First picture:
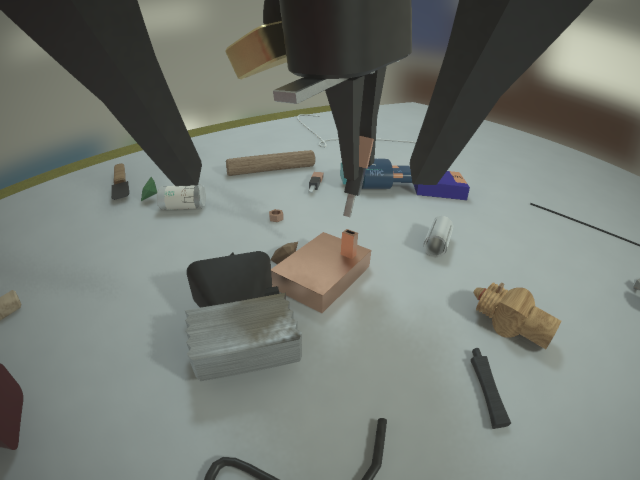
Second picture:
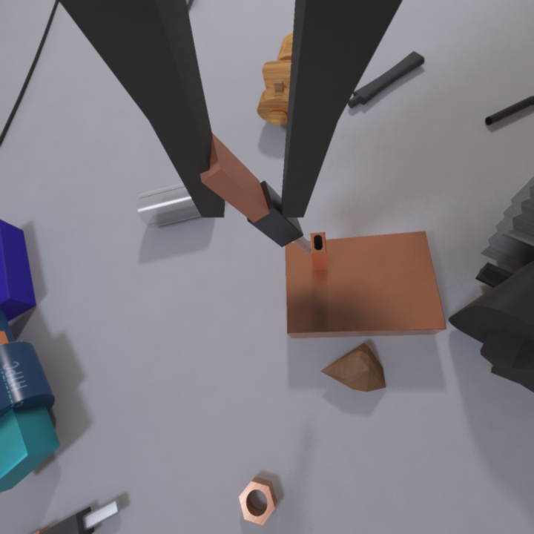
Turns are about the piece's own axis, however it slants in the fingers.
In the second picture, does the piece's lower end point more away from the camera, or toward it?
away

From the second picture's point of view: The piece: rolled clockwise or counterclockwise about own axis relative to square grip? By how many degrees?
counterclockwise, 16°
